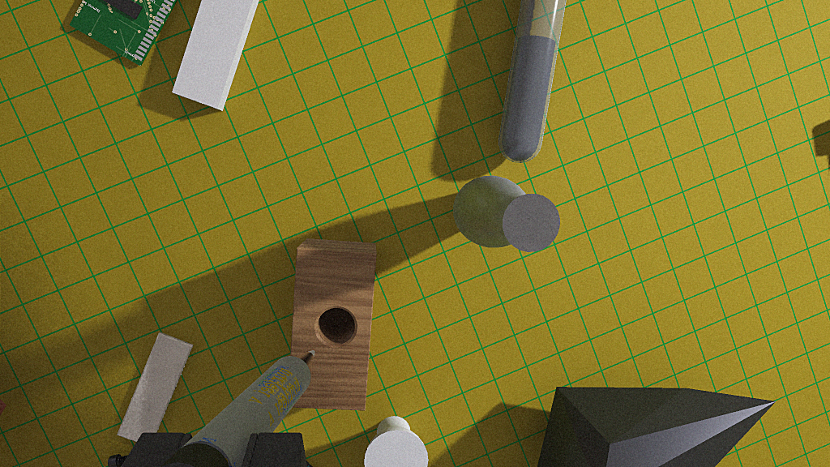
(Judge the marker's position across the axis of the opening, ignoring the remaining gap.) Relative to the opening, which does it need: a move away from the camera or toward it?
toward

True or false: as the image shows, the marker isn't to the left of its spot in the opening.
False

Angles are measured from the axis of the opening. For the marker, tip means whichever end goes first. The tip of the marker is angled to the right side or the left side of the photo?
It is angled to the right side.

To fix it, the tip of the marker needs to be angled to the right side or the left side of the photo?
It needs to be angled to the left side.
